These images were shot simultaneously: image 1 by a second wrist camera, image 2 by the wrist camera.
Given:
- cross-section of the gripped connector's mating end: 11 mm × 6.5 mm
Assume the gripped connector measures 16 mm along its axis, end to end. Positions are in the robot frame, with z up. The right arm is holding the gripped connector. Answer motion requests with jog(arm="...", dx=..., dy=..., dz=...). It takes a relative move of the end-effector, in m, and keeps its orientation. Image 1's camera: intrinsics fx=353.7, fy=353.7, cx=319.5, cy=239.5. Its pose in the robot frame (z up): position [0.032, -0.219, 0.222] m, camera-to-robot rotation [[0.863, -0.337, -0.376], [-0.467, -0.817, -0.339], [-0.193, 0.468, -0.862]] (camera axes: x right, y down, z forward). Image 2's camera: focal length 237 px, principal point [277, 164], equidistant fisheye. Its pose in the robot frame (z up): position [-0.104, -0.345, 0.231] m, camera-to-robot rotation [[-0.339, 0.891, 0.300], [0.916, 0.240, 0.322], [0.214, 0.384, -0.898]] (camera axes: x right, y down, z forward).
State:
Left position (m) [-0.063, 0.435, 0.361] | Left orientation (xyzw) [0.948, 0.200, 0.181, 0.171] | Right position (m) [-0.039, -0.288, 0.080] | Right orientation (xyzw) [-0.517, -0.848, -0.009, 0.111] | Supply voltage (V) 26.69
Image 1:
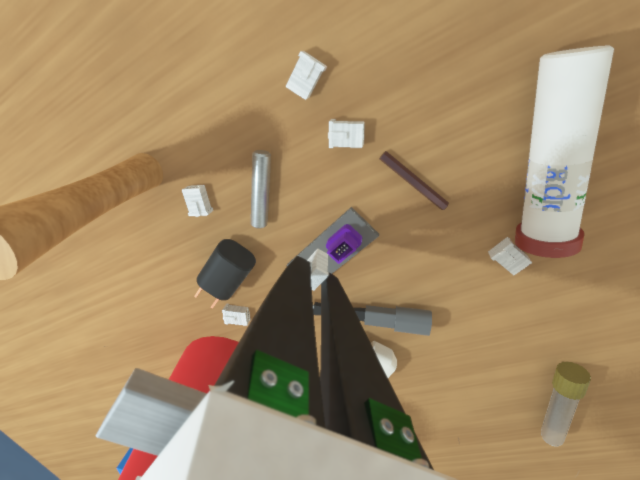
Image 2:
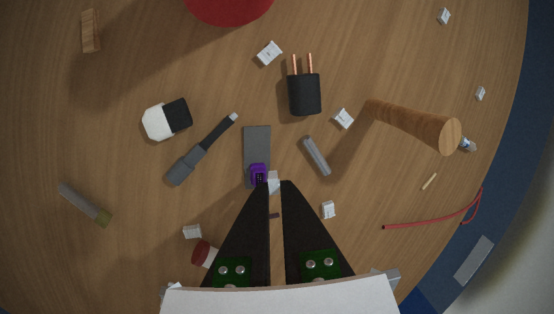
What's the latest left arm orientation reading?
[0.948, 0.200, 0.181, 0.171]
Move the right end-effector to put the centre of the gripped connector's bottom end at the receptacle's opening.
jog(arm="right", dx=0.009, dy=-0.006, dz=-0.011)
